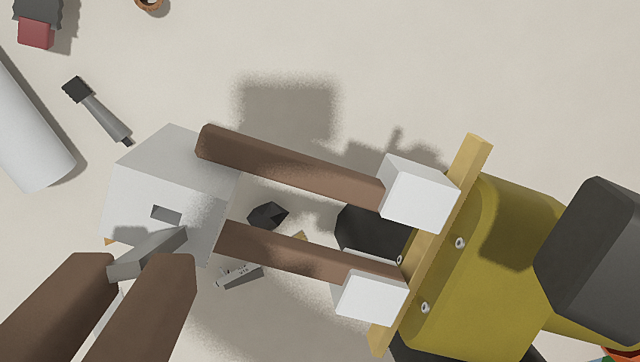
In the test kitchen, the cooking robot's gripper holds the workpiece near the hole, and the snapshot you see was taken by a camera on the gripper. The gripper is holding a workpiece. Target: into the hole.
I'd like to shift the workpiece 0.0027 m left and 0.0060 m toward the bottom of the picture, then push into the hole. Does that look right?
Not yet. That move goes the wrong way. Swing the workpiece's rear end 4 deg right and 11 deg toward the bottom of the picture, pivoting on its leading end. Twist it 33 deg clockwise, as seen from its rear end. Move the workpiece 0.0027 m left and 0.0060 m toward the top of the picture. Then push it straight in.
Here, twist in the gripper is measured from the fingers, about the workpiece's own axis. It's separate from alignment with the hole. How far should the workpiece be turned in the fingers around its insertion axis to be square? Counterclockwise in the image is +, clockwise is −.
-13°
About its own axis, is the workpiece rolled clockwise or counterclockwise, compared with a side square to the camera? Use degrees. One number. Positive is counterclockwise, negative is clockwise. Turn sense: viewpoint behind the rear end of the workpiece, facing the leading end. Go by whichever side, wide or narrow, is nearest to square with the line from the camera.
-25
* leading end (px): (173, 235)
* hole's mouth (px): (166, 215)
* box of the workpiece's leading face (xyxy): [158, 226, 188, 244]
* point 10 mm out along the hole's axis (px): (156, 228)
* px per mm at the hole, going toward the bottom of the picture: 2.7
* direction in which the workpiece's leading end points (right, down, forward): [0.06, -0.15, 0.99]
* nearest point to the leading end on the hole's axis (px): (163, 219)
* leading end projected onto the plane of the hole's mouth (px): (175, 231)
